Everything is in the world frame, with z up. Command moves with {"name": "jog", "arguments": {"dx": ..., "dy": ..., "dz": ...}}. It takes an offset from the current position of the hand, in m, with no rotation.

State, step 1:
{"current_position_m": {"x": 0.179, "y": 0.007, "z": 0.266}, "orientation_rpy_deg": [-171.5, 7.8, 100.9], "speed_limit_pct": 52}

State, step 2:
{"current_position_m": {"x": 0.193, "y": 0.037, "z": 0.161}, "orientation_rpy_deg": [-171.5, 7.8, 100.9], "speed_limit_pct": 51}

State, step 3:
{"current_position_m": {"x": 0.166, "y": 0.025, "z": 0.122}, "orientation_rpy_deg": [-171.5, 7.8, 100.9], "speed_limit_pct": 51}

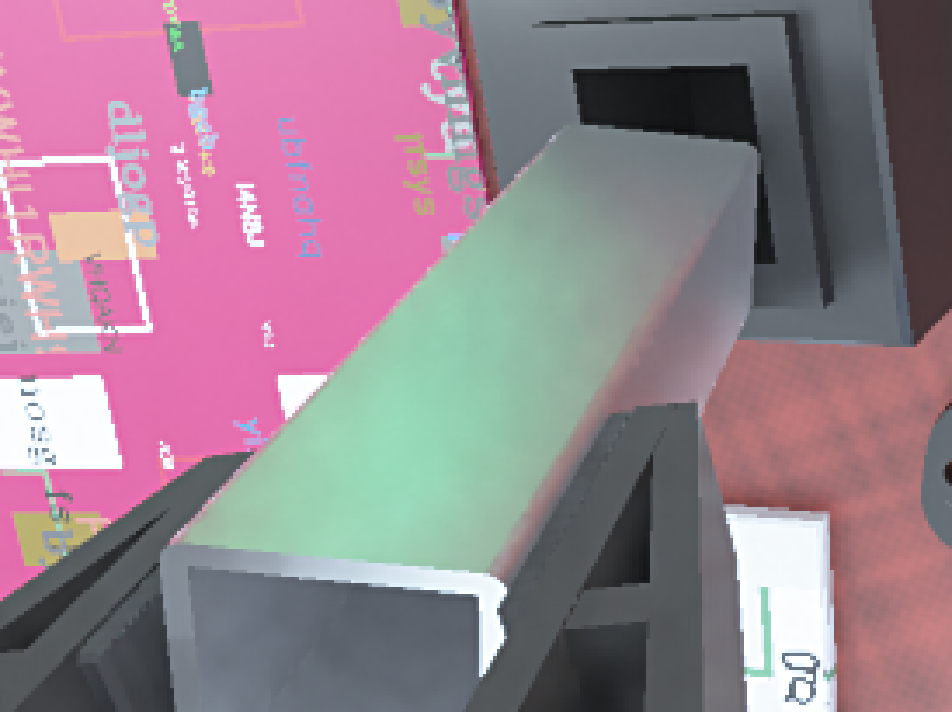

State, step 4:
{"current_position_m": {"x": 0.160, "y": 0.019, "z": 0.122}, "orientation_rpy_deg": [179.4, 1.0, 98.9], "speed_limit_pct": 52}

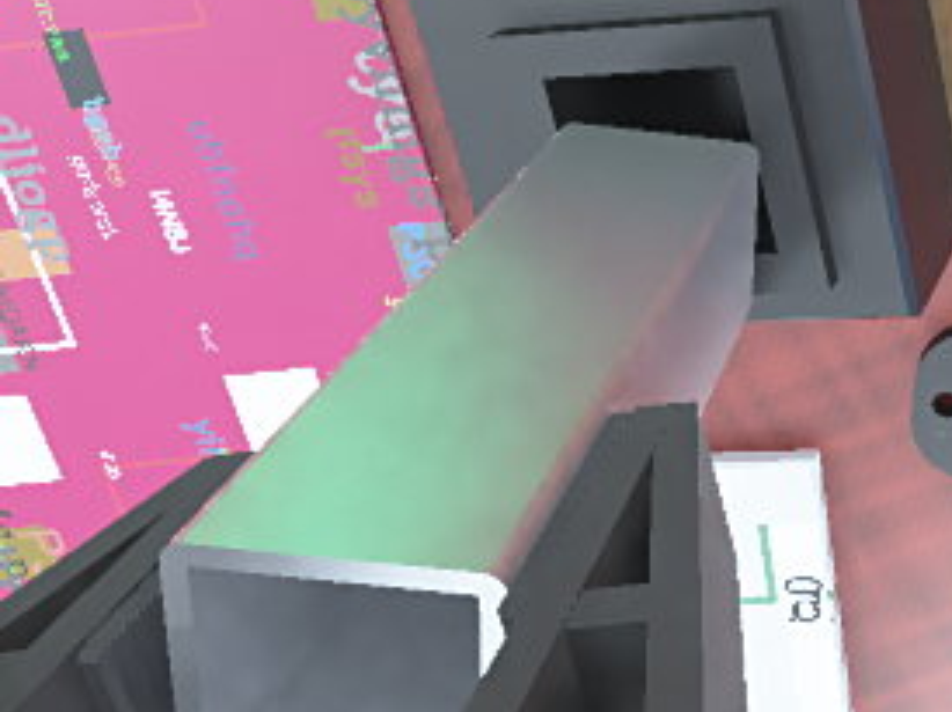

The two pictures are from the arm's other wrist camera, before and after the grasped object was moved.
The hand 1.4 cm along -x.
{"name": "jog", "arguments": {"dx": -0.014, "dy": 0.000, "dz": 0.000}}
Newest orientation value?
[179.4, 1.0, 98.9]
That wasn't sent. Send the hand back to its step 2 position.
{"name": "jog", "arguments": {"dx": 0.033, "dy": 0.018, "dz": 0.039}}
